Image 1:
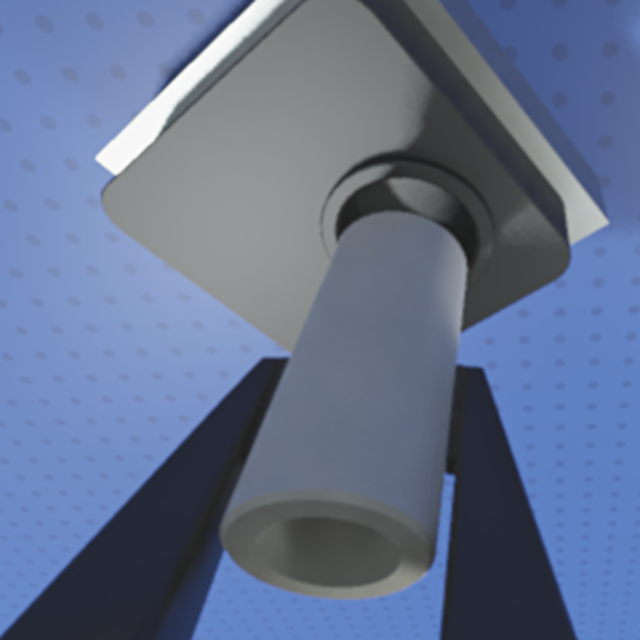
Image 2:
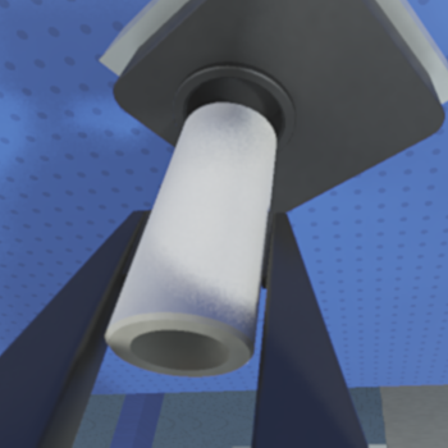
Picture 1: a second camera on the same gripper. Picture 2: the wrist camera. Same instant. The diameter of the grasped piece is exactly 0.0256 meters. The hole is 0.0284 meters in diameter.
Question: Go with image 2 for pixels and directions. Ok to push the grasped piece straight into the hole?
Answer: Yes. It's lined up and straight, so slide it straight in.
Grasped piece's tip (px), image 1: [401, 266]
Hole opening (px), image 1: [408, 240]
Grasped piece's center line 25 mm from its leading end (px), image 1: [377, 361]
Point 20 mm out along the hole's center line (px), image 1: [391, 303]
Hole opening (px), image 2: [234, 120]
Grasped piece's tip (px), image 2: [230, 140]
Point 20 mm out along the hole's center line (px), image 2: [223, 168]
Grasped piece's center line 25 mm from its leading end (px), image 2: [213, 211]
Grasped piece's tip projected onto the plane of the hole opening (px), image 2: [234, 120]
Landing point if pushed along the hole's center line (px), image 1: [407, 240]
